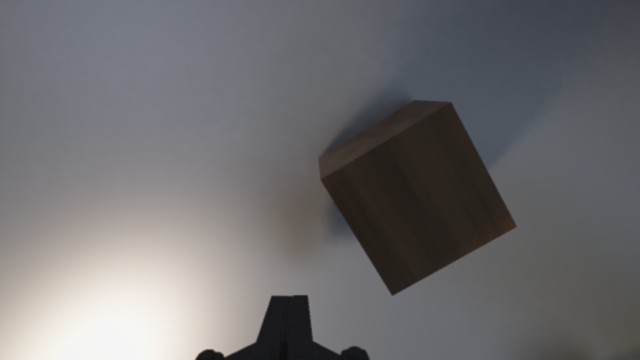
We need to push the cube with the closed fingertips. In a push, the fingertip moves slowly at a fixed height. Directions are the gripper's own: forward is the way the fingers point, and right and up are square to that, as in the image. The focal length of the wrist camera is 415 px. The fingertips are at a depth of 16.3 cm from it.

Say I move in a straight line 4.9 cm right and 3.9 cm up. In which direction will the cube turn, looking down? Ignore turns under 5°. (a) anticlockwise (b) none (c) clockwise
a

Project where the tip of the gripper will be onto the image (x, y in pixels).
(419, 218)

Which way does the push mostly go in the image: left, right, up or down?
right

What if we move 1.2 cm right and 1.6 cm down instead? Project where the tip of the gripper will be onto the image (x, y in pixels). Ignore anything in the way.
(320, 350)

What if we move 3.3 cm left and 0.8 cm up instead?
(203, 297)
